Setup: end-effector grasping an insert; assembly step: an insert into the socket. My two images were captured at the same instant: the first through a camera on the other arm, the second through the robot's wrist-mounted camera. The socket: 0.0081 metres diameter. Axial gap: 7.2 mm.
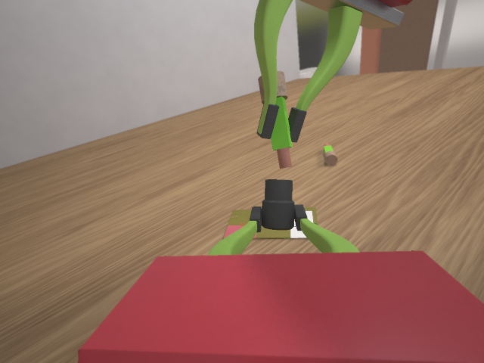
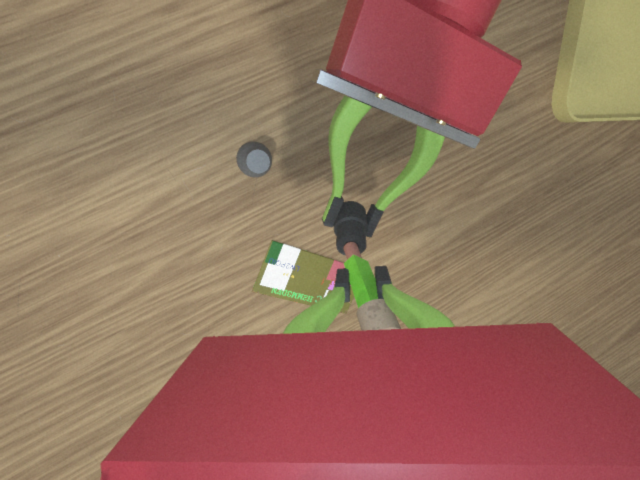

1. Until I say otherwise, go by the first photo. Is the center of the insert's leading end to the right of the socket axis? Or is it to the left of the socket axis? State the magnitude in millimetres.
right, 3.9 mm
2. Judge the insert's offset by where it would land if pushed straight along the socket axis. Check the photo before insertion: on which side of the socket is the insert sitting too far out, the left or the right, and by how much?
The right, 3.9 mm
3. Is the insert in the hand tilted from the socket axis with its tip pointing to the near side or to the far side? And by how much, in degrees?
far side, 7 deg
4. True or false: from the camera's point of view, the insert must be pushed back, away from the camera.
True
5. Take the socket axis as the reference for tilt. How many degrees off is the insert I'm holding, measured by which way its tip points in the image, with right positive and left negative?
11°
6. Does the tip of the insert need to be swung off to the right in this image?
No.
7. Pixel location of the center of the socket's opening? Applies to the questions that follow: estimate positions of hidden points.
(278, 180)
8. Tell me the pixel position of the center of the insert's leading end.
(285, 167)
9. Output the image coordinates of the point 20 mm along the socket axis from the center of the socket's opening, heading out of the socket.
(279, 147)
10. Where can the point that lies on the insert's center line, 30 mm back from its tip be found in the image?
(277, 116)
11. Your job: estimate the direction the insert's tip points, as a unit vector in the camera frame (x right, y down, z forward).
[0.17, 0.98, 0.06]
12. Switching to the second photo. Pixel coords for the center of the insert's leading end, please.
(350, 246)
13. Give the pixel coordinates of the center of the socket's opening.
(351, 246)
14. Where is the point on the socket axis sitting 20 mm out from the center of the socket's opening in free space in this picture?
(352, 274)
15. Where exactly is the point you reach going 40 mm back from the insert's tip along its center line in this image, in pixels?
(374, 311)
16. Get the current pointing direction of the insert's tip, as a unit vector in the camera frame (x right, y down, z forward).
[-0.19, -0.66, 0.72]
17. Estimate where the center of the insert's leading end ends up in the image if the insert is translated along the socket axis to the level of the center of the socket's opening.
(349, 237)
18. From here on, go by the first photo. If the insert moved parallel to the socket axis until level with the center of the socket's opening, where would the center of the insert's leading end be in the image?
(285, 179)
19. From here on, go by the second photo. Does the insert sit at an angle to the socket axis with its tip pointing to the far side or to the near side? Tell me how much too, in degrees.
far side, 1 deg
